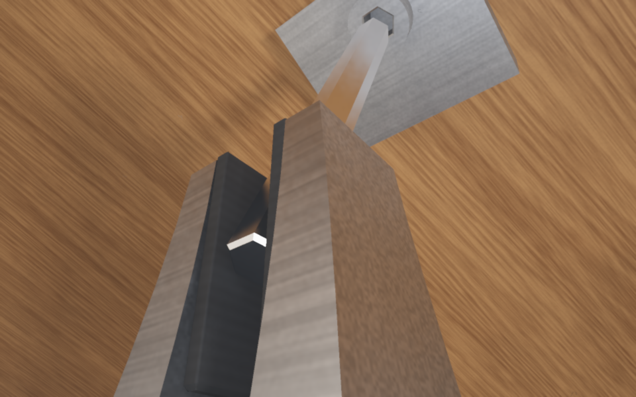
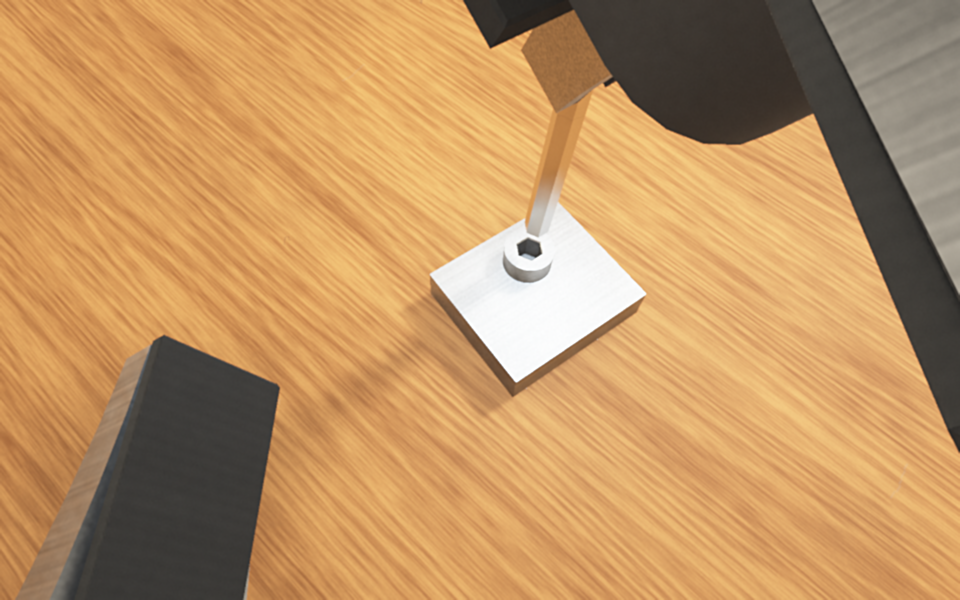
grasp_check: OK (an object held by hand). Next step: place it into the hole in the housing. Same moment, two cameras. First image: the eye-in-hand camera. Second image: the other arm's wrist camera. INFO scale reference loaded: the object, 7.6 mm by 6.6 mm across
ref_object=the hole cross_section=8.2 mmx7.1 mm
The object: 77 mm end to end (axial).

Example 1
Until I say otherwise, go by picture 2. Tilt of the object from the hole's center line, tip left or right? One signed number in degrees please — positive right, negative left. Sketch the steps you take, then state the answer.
Tip at (536, 227)
30 mm back along its center line: (554, 163)
If it were straight, that would be at (549, 158)
The difference has a component of 5.5 px right
At about 3.98 px/mm, that's 5.5 / 3.98 = 1.4 mm
Its rear end leans asin(1.4 / 30) = 3° that way, so its tip points left
=> -3

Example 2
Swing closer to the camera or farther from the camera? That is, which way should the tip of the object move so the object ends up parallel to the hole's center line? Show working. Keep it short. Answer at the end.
If it were straight, the object would be seen about 36° from end-on
It's seen about 34° from end-on
Its rear end leans 36 - 34 = 2° closer to the camera, so its tip points farther from the camera
=> closer

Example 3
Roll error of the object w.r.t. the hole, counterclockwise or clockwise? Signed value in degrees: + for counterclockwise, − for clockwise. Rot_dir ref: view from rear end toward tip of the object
0

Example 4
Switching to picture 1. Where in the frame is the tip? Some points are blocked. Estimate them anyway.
(374, 34)

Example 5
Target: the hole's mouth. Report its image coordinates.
(377, 25)

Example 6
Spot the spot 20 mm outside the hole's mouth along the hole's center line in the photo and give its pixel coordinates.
(361, 47)

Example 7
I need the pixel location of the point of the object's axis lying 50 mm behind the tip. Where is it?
(322, 137)

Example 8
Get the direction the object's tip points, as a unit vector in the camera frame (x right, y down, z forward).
[0.24, -0.58, 0.78]

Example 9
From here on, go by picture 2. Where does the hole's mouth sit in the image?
(529, 248)

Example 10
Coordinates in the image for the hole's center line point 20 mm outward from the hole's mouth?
(537, 208)

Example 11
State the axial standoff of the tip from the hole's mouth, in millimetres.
10.2 mm

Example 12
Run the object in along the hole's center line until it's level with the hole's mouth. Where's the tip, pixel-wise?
(532, 247)

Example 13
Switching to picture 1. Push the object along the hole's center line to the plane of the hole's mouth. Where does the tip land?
(381, 23)
